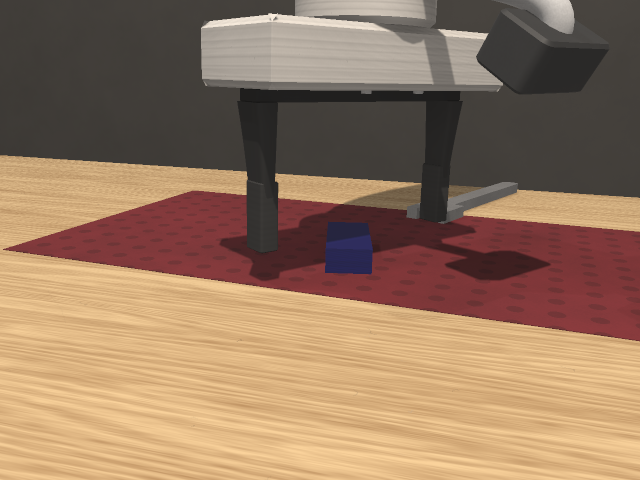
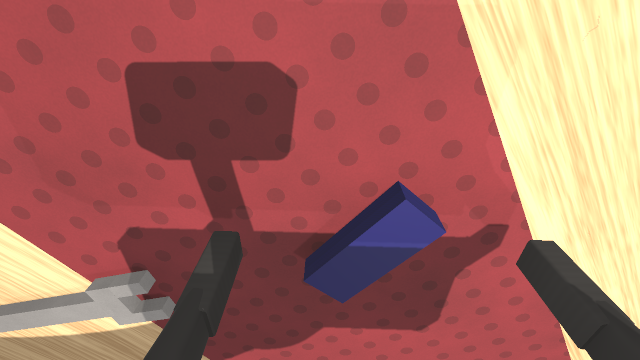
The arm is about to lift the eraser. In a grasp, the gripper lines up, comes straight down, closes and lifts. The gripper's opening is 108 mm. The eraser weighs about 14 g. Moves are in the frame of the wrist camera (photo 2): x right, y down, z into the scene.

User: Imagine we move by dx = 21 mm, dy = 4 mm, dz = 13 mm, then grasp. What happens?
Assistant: It's held firmly, and lifts cleanly.
